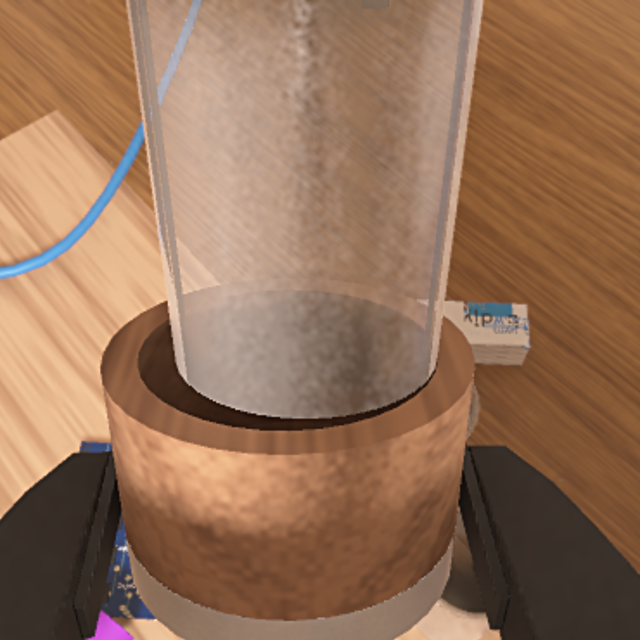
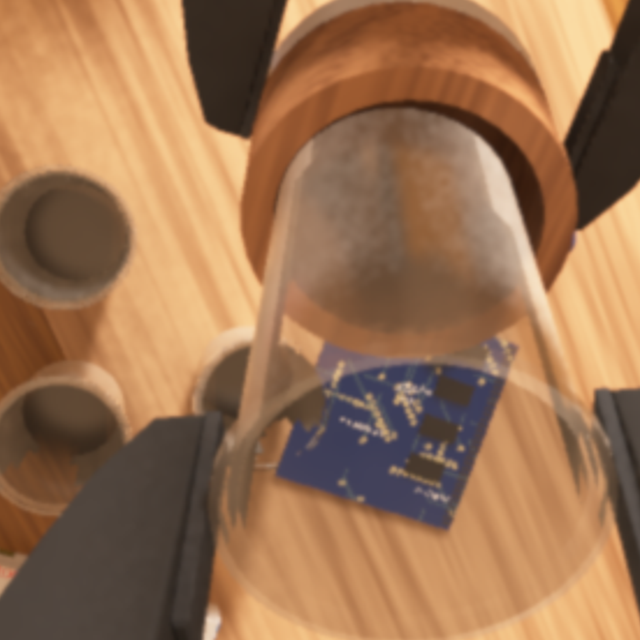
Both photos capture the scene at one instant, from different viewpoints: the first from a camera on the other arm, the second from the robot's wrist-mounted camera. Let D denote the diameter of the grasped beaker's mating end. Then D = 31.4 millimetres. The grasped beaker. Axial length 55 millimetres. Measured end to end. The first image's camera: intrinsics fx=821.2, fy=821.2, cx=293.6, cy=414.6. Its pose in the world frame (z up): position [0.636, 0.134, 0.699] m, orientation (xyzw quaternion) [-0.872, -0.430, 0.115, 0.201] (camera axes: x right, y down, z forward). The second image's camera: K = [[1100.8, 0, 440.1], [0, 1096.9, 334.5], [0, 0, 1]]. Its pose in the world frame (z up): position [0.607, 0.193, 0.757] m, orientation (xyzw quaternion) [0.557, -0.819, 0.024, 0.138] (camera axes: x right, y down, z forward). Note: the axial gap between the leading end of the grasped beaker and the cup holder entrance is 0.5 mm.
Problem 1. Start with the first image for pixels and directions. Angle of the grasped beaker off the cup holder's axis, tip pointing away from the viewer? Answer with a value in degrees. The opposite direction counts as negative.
0

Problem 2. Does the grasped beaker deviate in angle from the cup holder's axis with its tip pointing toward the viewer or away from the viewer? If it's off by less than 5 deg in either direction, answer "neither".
neither
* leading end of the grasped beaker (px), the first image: (306, 349)
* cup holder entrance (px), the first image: (287, 349)
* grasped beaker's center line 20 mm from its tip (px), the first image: (305, 184)
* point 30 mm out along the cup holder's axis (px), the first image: (283, 90)
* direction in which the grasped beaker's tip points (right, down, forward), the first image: [0.01, 0.85, 0.53]
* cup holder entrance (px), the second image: (409, 225)
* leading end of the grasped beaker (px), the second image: (396, 217)
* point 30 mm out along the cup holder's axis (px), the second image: (420, 362)
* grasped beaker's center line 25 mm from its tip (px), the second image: (403, 327)
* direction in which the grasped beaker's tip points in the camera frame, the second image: [-0.06, -0.59, 0.80]
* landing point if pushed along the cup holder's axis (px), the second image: (396, 215)
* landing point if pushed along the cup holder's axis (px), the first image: (306, 352)

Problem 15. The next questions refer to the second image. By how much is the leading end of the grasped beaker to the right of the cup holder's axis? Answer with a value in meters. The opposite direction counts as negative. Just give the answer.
-0.0017
